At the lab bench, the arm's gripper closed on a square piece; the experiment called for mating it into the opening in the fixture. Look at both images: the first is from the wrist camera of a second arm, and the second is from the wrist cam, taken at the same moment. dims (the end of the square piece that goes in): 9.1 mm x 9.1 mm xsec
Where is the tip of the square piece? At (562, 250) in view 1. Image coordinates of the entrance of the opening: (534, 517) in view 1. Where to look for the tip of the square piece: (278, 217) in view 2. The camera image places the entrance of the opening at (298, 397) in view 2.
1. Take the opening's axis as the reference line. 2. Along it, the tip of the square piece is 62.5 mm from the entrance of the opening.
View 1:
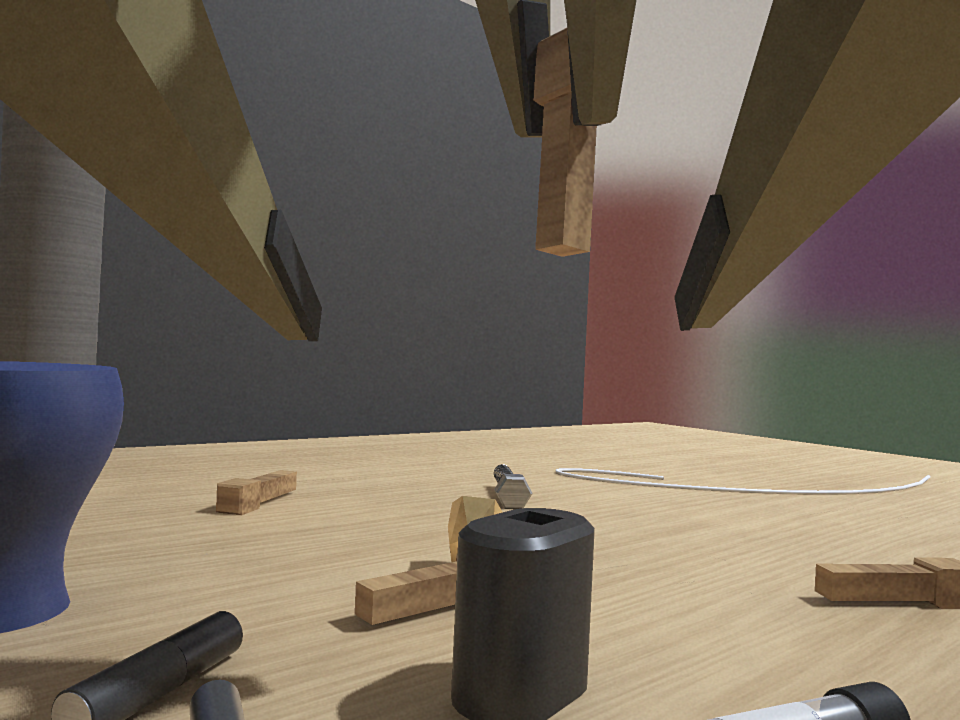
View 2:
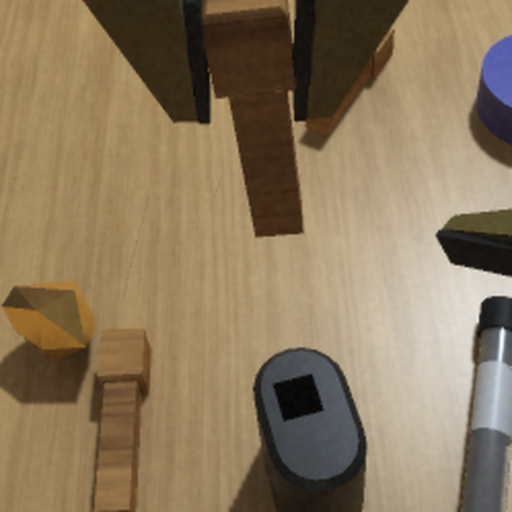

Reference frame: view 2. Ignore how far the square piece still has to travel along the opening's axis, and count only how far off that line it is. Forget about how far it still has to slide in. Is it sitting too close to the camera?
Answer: No
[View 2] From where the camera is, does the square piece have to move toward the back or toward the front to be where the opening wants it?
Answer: front
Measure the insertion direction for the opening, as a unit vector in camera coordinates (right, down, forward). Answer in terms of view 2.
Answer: [0.09, 0.66, 0.74]
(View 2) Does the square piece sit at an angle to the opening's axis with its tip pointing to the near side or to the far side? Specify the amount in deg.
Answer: near side, 4 degrees
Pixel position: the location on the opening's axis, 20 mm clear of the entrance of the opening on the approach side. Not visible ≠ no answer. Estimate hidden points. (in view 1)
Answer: (538, 431)
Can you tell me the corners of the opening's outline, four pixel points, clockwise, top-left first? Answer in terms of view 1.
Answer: (504, 517), (528, 510), (564, 518), (541, 525)
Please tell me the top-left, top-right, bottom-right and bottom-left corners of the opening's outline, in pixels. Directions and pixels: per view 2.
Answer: (272, 383), (312, 373), (324, 410), (283, 421)
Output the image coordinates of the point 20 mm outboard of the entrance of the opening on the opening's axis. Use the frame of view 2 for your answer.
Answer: (295, 356)
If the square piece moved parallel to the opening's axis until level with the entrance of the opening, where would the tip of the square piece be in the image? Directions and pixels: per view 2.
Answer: (291, 373)
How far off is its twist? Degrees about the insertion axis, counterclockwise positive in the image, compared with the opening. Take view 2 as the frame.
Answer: -13
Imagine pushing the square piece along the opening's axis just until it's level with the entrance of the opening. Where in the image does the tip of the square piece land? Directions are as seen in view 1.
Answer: (550, 513)
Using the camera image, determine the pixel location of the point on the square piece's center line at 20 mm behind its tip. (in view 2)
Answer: (266, 142)
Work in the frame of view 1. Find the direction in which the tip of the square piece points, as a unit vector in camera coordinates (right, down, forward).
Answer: [-0.07, 1.00, -0.08]
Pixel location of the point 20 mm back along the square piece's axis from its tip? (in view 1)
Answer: (567, 168)
